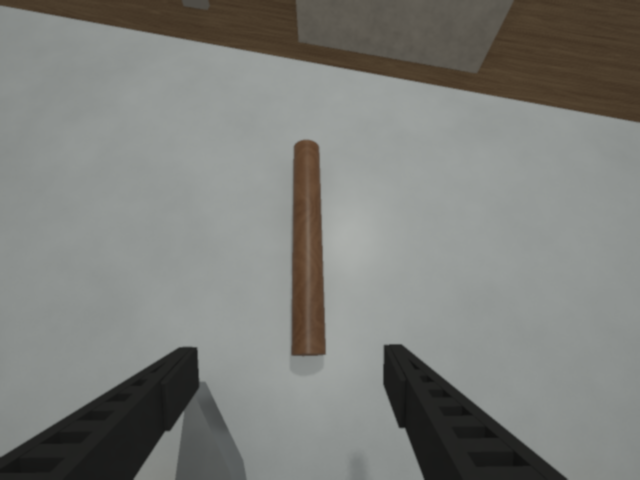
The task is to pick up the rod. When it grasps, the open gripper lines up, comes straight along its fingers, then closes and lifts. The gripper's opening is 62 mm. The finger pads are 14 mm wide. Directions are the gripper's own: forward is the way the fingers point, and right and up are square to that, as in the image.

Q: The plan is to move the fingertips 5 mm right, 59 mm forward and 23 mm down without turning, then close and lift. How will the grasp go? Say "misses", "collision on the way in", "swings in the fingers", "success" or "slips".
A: success
